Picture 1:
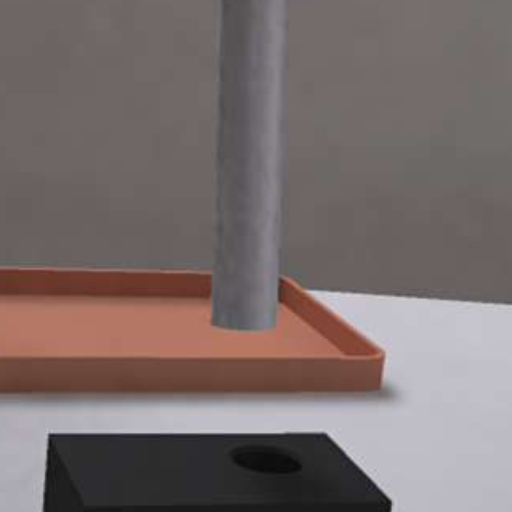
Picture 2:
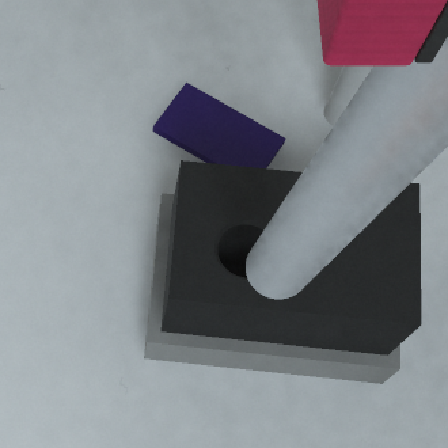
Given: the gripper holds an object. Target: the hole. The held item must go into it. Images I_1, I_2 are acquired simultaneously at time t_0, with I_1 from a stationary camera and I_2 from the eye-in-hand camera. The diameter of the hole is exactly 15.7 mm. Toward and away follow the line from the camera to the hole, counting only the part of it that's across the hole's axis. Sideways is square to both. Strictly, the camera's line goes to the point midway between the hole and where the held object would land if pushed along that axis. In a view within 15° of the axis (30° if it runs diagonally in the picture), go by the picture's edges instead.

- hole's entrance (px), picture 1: (267,459)
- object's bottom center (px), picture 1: (243,324)
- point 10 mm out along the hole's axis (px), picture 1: (272,416)
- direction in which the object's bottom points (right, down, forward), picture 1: [-0.03, 0.98, 0.18]
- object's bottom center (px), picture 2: (277,268)
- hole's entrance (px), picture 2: (247,249)
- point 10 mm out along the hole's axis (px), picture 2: (253,232)
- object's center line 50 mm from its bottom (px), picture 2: (344,186)
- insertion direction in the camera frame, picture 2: [0.00, 0.31, 0.95]
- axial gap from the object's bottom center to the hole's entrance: 26.2 mm
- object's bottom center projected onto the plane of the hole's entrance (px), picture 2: (256,308)
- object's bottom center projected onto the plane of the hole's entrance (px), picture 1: (231,432)
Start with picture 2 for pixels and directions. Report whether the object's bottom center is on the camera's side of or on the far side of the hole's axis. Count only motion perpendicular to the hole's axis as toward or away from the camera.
camera's side
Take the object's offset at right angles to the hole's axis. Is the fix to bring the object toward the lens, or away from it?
Away from the lens, 14.6 mm.
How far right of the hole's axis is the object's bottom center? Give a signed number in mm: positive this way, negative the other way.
8.8
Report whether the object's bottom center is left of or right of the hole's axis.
right
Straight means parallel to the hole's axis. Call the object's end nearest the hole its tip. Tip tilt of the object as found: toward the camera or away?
As found, the tip is tilted 6° away from the camera.
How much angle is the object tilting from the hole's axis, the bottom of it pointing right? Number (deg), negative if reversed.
-4
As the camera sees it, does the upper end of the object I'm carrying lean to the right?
Yes
